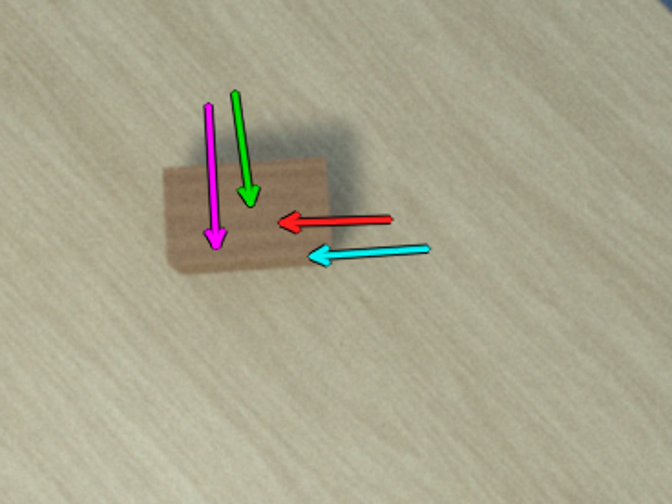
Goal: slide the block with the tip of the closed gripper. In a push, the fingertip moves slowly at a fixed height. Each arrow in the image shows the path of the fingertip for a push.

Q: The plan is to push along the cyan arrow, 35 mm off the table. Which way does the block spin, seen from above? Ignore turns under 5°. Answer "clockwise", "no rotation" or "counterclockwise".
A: clockwise
